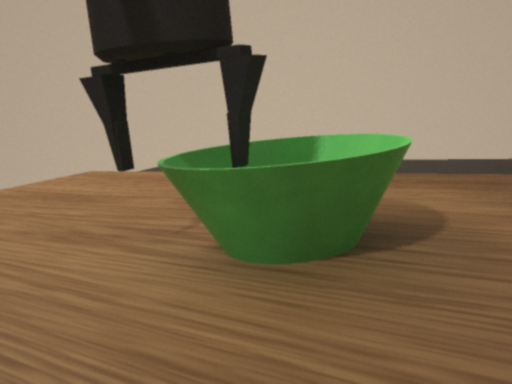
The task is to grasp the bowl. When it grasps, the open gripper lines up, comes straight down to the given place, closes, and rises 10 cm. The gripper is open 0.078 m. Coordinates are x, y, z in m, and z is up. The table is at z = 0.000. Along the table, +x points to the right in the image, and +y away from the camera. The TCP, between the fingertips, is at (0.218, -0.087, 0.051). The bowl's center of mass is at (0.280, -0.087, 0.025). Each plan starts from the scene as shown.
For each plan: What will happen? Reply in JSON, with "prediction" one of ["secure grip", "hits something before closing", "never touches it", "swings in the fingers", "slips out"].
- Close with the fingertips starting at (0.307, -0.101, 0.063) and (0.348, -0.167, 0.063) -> {"prediction": "never touches it"}
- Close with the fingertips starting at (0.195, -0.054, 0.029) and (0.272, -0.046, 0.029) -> {"prediction": "swings in the fingers"}
